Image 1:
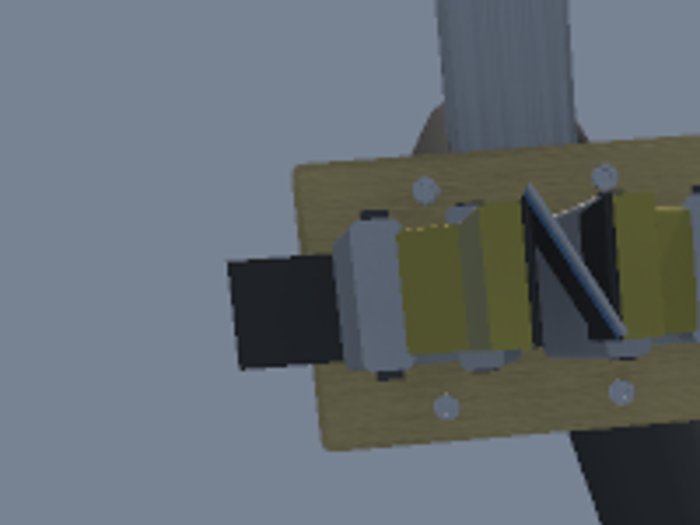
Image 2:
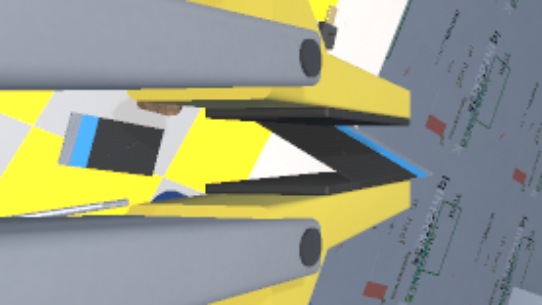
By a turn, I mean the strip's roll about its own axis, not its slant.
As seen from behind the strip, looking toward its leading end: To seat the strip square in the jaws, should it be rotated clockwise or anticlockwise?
Anticlockwise
